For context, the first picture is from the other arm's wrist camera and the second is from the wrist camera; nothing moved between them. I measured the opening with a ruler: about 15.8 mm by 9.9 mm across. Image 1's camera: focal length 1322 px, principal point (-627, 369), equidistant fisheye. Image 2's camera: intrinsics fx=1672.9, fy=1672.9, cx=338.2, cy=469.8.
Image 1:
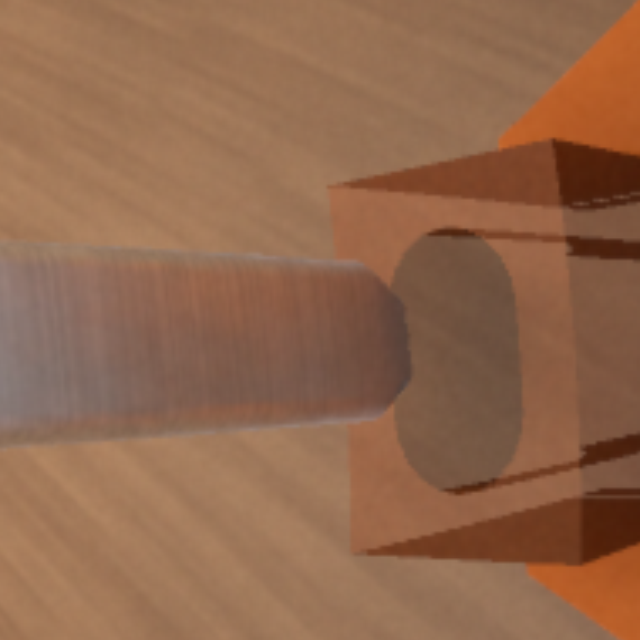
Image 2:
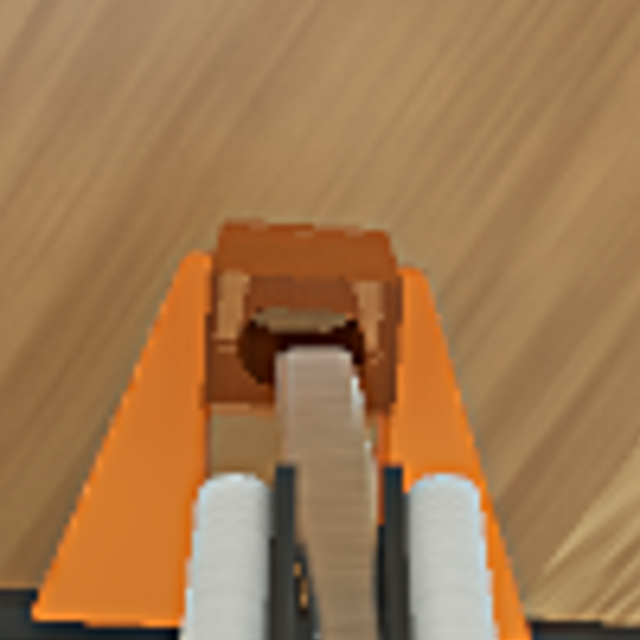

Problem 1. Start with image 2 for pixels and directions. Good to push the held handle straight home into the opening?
No. Roll the held handle 4.3 degrees clockwise, as seen from its rear end. Then guide it straight in.
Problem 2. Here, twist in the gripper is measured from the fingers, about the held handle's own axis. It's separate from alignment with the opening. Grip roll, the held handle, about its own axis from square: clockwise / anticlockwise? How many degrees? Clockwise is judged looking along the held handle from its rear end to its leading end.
Anticlockwise, 0.2 degrees
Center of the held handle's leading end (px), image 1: (397, 340)
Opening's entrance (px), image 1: (454, 361)
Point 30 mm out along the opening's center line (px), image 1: (134, 384)
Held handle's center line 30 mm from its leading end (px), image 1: (48, 343)
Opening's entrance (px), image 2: (302, 349)
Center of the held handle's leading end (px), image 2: (314, 354)
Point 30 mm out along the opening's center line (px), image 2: (303, 412)
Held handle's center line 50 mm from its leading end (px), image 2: (331, 495)
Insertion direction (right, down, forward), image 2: [-0.03, -0.29, 0.96]
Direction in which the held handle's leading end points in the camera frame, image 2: [-0.04, -0.32, 0.95]
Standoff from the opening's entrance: 5.6 mm
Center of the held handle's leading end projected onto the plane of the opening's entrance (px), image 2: (314, 344)
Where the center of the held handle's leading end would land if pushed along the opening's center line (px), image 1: (442, 338)
